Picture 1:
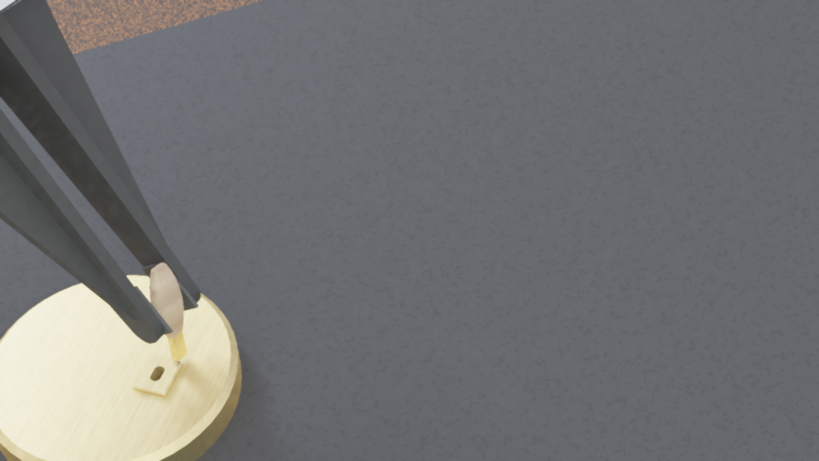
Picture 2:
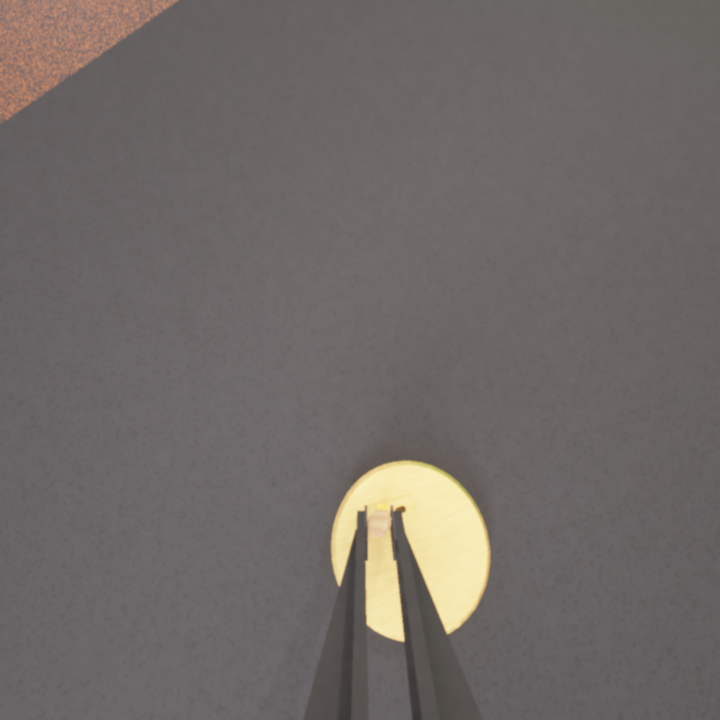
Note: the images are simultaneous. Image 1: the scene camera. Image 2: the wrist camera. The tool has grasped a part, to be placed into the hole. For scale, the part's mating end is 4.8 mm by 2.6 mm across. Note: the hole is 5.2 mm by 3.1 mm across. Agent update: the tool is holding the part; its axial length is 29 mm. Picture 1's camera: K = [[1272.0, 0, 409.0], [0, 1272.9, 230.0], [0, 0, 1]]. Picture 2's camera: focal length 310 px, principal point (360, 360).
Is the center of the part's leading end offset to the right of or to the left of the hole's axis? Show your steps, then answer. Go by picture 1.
Tip at (180, 356), hole at (157, 373)
Gap along the axis ≈ 0.6 mm
Pushed straight in, it lands at (180, 357)
Its miss has a component of 26.3 px to the right
Scale that way ≈ 3.72 px/mm
Offset = 26.3 / 3.72 = 7.1 mm
=> right
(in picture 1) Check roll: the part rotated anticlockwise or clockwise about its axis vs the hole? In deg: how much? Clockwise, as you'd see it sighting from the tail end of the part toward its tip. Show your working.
Across its tip, its midline runs from (174, 360) to (186, 351)
Matched to the hole, that would run from (176, 361) to (183, 351)
So it's rolled about 18° clockwise
=> 18° clockwise
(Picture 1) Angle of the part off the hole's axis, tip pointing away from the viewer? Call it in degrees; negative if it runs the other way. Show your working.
Tip at (180, 356)
20 mm back along its center line: (165, 296)
If it were straight, that would be at (168, 308)
The difference has a component of 14.0 px away from the viewer
At about 2.77 px/mm, that's 14.0 / 2.77 = 5.1 mm
Its tail end leans asin(5.1 / 20) = 15° that way, so its tip points toward the viewer
=> -15
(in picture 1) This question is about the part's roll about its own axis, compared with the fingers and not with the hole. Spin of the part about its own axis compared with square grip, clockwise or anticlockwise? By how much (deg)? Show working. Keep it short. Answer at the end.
Across its tip, its midline runs from (174, 360) to (186, 351)
Square in the fingers, that would run from (174, 360) to (186, 351)
So it's rolled about 0°
=> 0°
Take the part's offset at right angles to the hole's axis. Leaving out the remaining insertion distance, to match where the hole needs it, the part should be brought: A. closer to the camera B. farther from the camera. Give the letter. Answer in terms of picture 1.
A
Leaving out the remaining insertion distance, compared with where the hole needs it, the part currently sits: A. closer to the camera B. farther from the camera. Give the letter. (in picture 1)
B
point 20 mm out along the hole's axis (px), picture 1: (145, 326)
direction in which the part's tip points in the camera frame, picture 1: [0.10, 0.85, 0.52]
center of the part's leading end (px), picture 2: (383, 506)
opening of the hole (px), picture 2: (400, 510)
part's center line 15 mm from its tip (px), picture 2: (380, 518)
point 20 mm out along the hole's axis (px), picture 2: (406, 516)
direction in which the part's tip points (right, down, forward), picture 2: [0.15, 0.14, 0.98]
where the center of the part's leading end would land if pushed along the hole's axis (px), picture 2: (383, 506)
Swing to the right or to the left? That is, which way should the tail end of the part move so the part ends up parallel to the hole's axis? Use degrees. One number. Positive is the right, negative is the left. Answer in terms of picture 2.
9
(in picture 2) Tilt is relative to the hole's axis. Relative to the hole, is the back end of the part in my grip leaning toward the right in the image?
No
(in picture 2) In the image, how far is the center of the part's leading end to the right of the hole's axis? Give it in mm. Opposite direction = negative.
-7.7
